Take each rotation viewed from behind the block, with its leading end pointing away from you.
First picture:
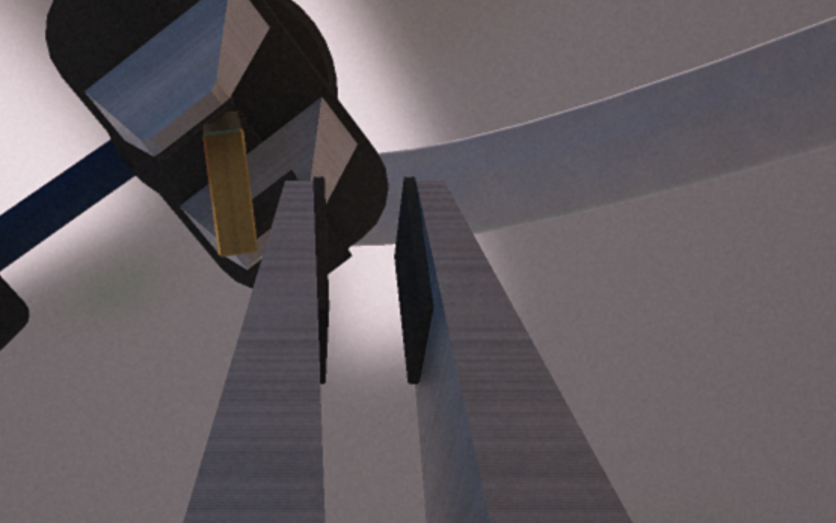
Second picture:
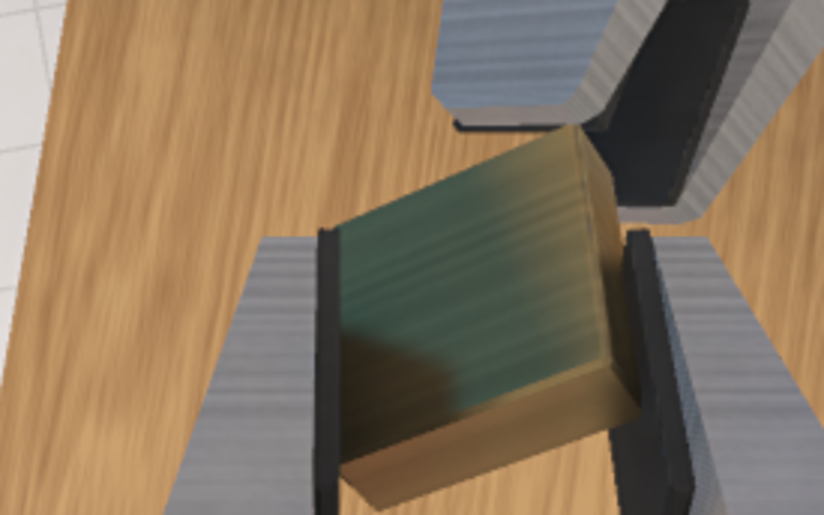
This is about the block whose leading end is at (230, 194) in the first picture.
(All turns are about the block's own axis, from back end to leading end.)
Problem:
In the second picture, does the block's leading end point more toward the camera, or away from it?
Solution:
away
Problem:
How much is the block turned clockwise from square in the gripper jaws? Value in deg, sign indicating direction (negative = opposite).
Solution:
-31
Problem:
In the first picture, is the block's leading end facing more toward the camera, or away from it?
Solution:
toward
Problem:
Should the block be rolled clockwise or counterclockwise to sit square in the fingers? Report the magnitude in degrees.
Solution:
31° clockwise
